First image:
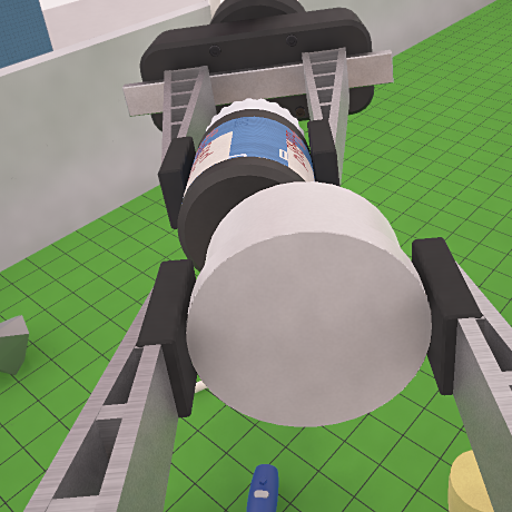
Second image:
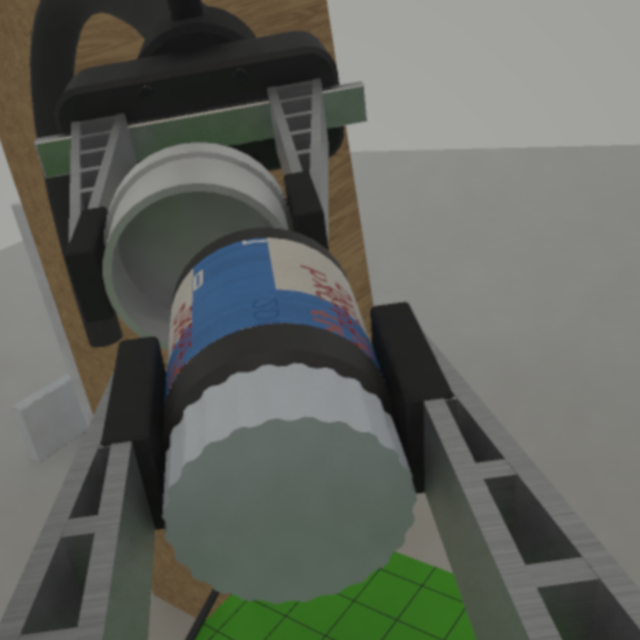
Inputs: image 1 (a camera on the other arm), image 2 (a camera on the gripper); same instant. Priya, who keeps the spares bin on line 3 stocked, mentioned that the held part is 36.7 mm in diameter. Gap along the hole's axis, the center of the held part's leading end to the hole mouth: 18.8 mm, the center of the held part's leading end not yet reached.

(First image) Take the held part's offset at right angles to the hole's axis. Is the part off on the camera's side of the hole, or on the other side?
the other side

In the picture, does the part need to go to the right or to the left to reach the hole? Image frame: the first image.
It needs to go to the right.
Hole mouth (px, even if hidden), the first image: x=303, y=270
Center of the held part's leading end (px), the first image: x=249, y=234
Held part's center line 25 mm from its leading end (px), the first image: x=252, y=192
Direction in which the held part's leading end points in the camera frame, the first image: [0.03, 0.48, -0.88]
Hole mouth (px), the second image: x=200, y=274
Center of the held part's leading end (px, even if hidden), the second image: x=261, y=305
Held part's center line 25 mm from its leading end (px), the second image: x=271, y=374
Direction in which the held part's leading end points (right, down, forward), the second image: [-0.07, -0.50, 0.86]
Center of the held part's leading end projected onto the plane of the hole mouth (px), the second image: x=256, y=265
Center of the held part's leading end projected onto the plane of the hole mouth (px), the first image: x=246, y=275

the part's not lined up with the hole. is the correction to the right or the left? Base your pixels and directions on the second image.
to the left

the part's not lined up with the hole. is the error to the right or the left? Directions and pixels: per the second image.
to the right
